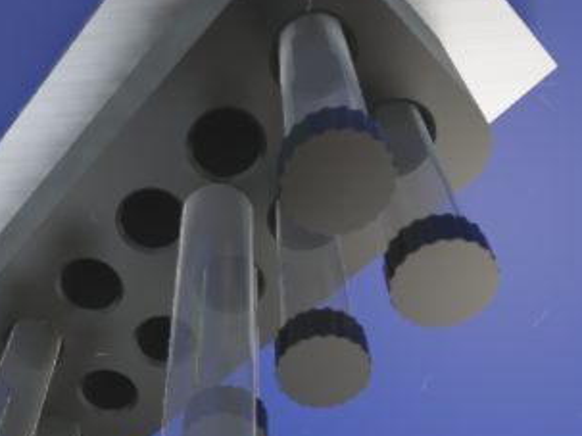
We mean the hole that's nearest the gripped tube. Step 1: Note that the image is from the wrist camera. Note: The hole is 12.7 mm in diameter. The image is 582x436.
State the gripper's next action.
Swing the gripped tube's back end 6 deg toward the camera, pivoting on its tip. Move the gripped tube 0.8 mm right and 1.0 mm toward the camera. Then guide it straight in.

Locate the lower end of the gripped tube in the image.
(217, 212)

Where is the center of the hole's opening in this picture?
(226, 146)

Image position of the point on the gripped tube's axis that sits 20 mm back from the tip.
(214, 293)

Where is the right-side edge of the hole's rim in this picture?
(261, 147)

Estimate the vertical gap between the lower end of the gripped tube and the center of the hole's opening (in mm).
22.7

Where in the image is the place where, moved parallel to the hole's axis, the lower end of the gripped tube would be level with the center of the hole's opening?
(221, 151)
